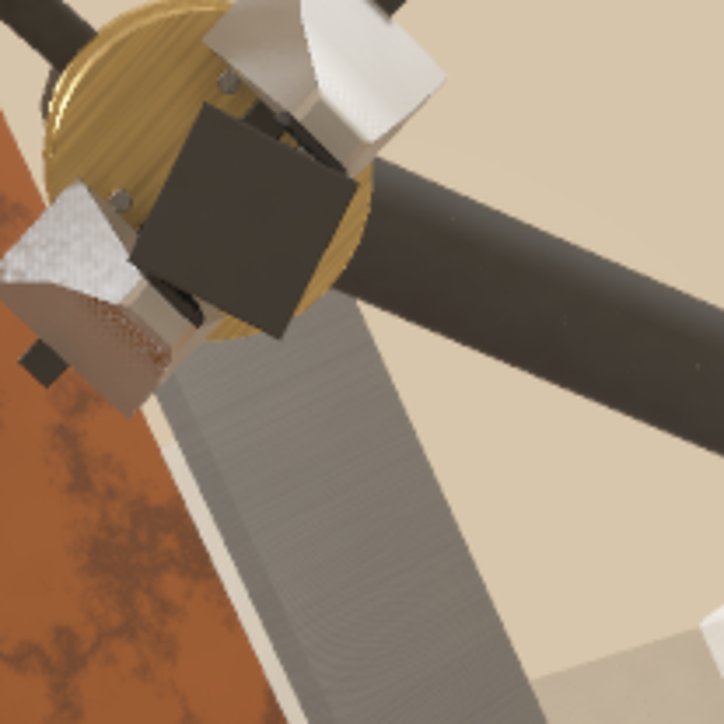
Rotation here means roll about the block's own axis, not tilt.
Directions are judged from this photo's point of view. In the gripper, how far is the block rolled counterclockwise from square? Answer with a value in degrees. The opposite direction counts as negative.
+17
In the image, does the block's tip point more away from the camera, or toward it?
Toward
